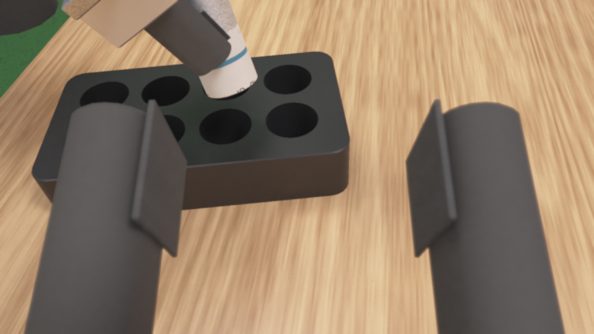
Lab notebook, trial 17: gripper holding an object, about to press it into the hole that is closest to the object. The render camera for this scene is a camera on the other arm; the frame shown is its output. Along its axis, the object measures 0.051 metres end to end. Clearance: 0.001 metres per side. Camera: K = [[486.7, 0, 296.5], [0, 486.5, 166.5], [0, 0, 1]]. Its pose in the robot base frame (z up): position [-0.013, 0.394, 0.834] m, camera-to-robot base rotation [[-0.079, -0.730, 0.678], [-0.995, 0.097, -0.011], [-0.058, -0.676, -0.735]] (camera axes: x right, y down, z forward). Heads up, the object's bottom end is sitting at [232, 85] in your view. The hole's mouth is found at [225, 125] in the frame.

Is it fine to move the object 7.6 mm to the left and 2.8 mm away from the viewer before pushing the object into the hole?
No. Swing the object's upper end 10.4 degrees to the right and 17.3 degrees toward the viewer, pivoting on its tip. Then make that move, and guide it straight in.

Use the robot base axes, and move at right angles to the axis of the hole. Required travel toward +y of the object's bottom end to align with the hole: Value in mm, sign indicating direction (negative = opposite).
7.9

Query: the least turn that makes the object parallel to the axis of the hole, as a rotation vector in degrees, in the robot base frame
[13, -15, 0]

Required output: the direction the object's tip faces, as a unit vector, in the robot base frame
[-0.26, -0.22, -0.94]
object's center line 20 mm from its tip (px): [216, 46]
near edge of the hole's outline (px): [228, 143]
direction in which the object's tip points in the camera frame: [0.30, 0.81, 0.51]
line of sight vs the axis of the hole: 48.7 degrees
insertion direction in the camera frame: [0.06, 0.68, 0.73]
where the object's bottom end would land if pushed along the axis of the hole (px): [240, 126]
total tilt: 20.1 degrees
